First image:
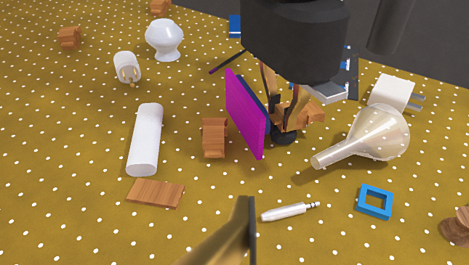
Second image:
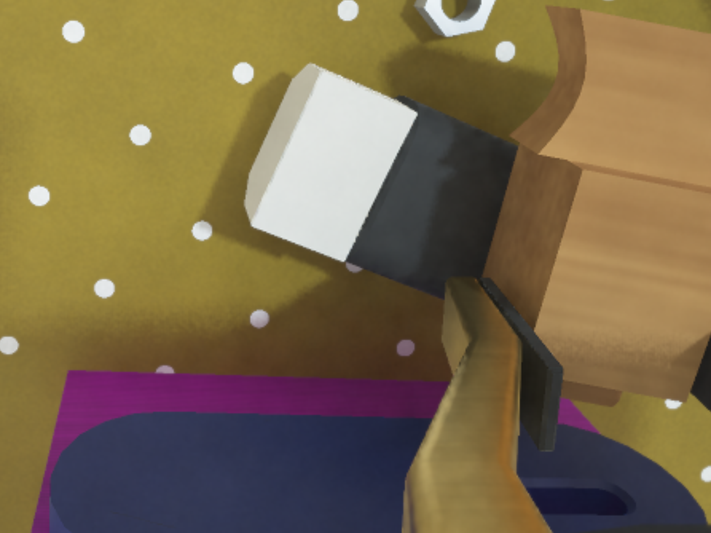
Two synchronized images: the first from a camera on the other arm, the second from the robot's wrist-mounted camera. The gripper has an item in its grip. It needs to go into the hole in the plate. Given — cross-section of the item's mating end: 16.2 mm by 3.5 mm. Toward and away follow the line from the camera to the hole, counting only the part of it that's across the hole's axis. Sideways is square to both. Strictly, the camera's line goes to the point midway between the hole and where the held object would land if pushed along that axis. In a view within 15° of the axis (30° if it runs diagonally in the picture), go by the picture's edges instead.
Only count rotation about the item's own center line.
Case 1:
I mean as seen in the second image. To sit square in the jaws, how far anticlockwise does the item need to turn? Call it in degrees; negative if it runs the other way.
2

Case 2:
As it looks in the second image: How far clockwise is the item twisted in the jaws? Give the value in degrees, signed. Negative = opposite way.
2
